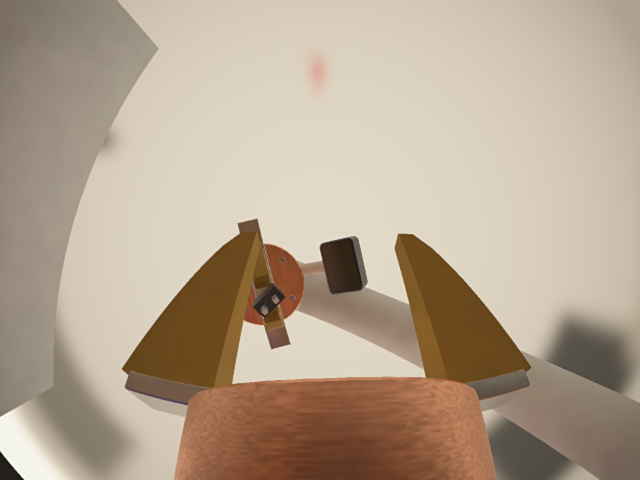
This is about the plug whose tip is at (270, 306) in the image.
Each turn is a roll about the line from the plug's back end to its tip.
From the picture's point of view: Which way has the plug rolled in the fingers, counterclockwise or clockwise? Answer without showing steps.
counterclockwise

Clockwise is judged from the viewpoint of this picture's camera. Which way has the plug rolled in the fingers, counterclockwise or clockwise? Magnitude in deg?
counterclockwise, 31°

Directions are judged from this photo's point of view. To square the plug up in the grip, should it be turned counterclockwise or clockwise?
clockwise

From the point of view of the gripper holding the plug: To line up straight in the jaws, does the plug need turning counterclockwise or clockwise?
counterclockwise
